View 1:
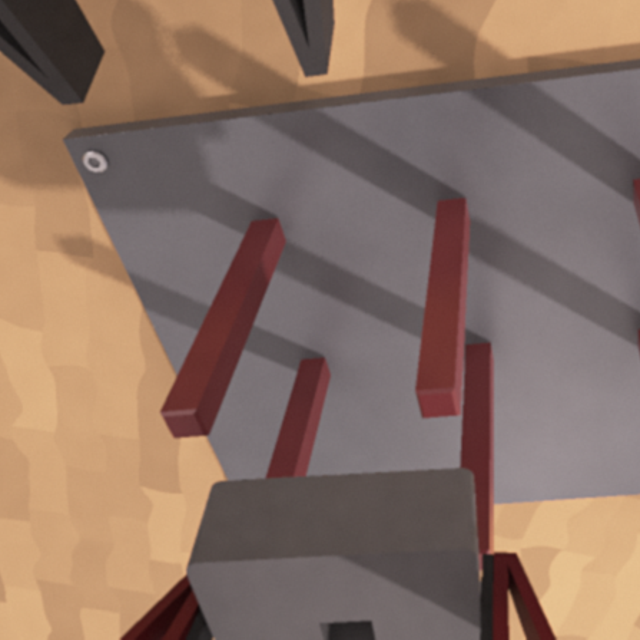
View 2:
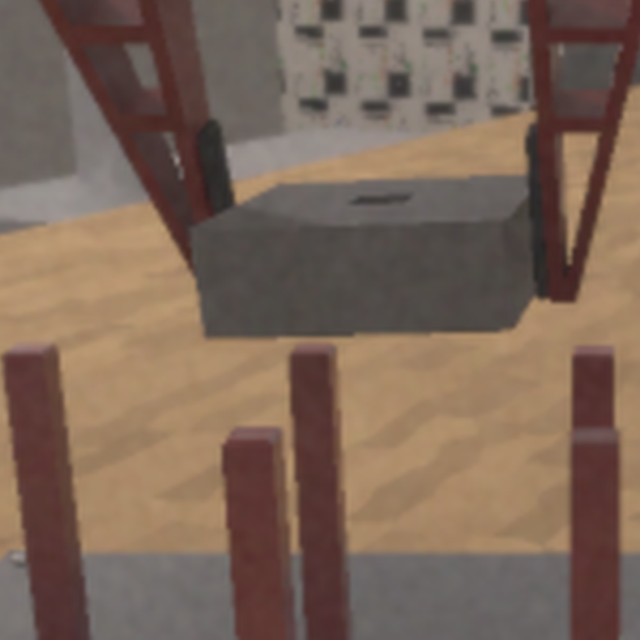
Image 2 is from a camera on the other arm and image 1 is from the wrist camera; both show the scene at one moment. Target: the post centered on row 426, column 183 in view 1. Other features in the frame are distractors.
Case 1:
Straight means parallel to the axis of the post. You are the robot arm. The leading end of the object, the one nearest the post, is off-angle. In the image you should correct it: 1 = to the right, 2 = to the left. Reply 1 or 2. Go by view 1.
1
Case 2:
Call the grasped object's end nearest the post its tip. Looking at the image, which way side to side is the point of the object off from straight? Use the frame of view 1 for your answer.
Left
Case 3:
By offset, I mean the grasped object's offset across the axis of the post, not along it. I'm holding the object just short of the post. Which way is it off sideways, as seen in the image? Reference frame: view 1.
Right.
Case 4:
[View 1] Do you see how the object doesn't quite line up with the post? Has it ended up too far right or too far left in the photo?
It's ended up too far right.
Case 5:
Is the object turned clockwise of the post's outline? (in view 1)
Yes.
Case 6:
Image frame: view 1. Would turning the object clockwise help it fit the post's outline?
No.
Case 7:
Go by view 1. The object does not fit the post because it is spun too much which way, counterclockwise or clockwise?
clockwise
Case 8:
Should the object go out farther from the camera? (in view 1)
No
